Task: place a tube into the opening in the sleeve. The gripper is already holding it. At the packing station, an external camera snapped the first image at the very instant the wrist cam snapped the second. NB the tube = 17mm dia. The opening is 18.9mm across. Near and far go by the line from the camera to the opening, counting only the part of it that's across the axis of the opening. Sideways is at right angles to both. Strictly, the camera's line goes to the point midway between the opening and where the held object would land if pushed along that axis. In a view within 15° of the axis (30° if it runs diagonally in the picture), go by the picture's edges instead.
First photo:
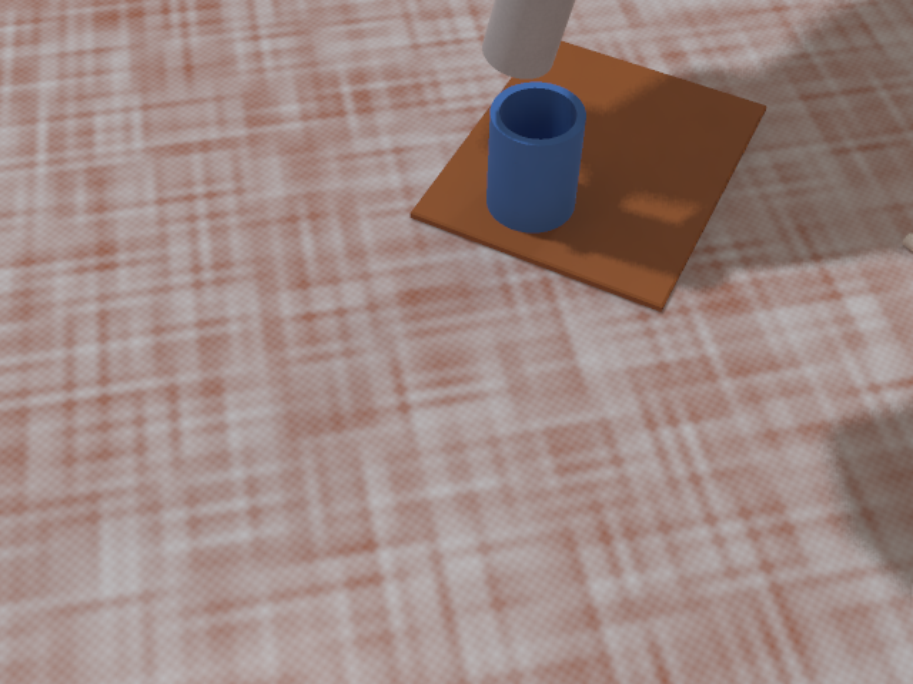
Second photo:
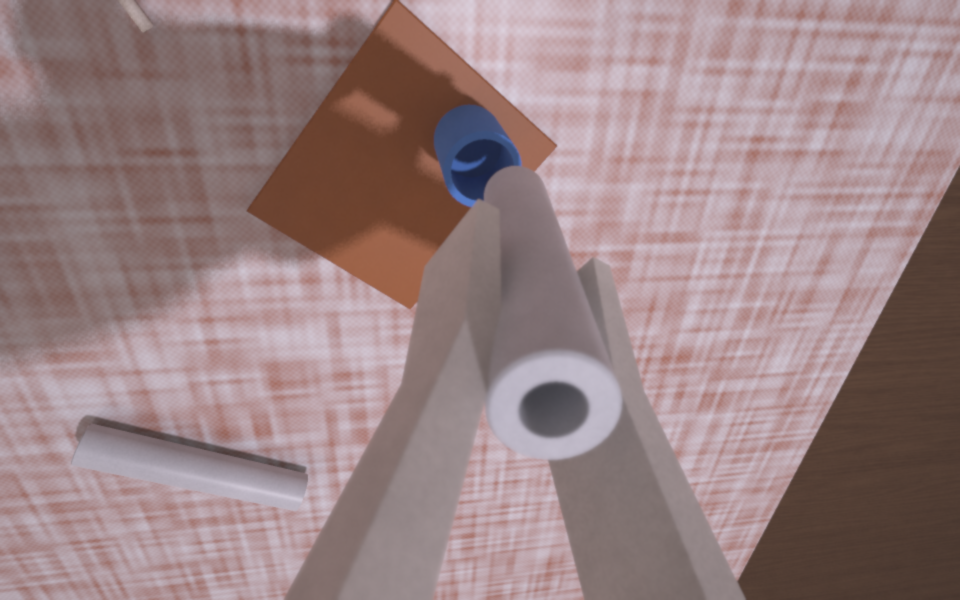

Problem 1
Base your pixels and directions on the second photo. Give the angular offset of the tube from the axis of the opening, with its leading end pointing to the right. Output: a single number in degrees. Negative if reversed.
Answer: 6
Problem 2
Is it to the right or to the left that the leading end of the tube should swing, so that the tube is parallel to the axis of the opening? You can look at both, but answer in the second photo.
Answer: Left
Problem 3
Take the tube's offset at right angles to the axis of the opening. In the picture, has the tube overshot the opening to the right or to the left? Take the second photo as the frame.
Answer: It has overshot to the right.
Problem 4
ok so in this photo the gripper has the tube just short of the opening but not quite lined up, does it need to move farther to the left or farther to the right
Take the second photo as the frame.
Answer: farther to the left
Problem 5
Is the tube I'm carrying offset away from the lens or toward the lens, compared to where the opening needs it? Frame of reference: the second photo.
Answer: It's offset away from the lens.
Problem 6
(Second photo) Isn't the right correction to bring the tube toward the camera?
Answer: Yes
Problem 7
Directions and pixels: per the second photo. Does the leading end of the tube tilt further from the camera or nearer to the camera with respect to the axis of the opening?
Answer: Further
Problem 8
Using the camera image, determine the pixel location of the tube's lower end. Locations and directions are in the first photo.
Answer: [517, 53]
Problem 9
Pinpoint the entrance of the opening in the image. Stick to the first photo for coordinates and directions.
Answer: [538, 113]
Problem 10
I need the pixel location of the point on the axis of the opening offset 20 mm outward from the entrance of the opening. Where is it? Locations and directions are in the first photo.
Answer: [543, 45]
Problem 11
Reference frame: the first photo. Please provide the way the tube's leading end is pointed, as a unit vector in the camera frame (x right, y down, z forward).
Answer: [-0.20, 0.56, 0.81]
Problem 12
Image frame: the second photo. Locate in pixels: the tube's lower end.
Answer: [515, 197]
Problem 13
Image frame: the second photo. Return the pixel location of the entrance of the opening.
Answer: [482, 171]
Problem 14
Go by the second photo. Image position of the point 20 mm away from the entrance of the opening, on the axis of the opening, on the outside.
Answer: [495, 197]
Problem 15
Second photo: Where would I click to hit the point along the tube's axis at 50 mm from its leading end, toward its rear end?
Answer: [529, 273]
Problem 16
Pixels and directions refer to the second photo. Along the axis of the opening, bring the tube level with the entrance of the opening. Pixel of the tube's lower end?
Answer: [502, 173]
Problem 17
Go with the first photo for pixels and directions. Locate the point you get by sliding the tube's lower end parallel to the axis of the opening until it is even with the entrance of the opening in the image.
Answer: [514, 113]
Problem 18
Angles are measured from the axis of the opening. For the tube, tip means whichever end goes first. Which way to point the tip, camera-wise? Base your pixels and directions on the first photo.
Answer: Toward the camera.
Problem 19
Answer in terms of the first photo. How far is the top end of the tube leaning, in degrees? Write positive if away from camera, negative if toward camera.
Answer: -3°
